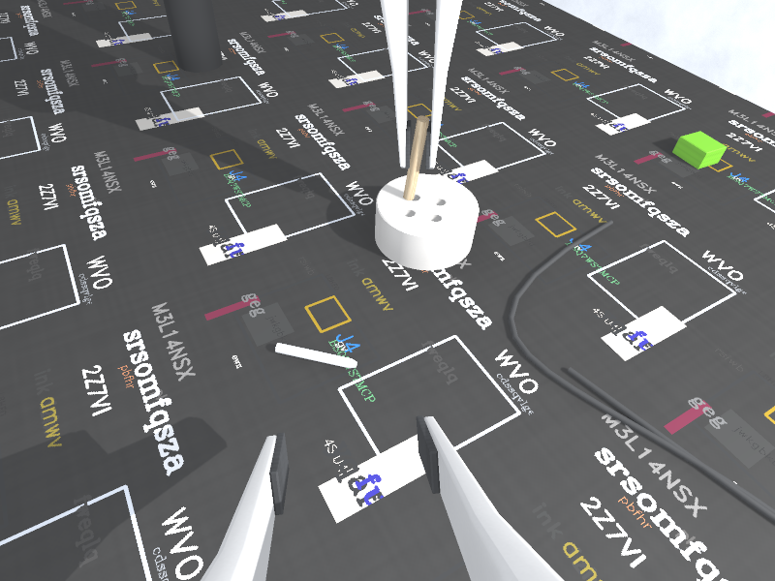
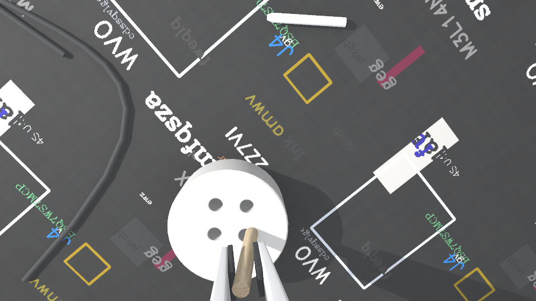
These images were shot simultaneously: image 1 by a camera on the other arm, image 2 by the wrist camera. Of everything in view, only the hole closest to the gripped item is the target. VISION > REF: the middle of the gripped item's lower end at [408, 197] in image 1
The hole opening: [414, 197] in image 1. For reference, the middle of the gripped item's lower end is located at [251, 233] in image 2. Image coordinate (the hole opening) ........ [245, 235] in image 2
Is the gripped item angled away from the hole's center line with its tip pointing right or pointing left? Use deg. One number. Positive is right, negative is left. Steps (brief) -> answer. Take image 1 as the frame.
Tip at [408, 197]
50 mm back along its center line: [421, 127]
If it were straight, that would be at [415, 125]
The difference has a component of 6.6 px right
At about 1.76 px/mm, that's 6.6 / 1.76 = 3.8 mm
Its rear end leans asin(3.8 / 50) = 4° that way, so its tip points left
=> -4
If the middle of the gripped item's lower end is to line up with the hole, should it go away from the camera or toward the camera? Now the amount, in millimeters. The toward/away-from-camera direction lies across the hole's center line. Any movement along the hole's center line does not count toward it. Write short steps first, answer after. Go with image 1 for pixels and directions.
Image 1: tip at [408, 197], hole at [414, 197]
Image 2: tip at [251, 233], hole at [245, 235]
Let g be the gap along the axis, d the offset away from image 1's camera, and s the offset to the right in image 1
s ≈ -3.5 mm
In image 1 it looks -0.4 mm out along the axis: 0.81 g + 0.59 d = -0.4
In image 2 it looks -1.3 mm out along the axis: 0.41 g + 0.91 d + 0.12 s = -1.3
Solving: g = 0.3 mm, d = -1.1 mm
=> Away, 1.1 mm
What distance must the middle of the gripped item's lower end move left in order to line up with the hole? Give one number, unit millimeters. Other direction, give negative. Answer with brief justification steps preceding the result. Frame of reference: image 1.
Tip at [408, 197], hole at [414, 197]
Gap along the axis ≈ 0.4 mm
Pushed straight in, it lands at [408, 197]
Its miss has a component of 5.5 px left
Scale that way ≈ 1.56 px/mm
Offset = 5.5 / 1.56 = 3.5 mm
=> -3.5
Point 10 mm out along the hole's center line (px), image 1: [415, 184]
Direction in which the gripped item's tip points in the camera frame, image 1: [-0.12, 0.67, 0.73]
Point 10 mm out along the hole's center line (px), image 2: [245, 243]
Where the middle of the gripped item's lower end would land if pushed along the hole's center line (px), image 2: [251, 233]
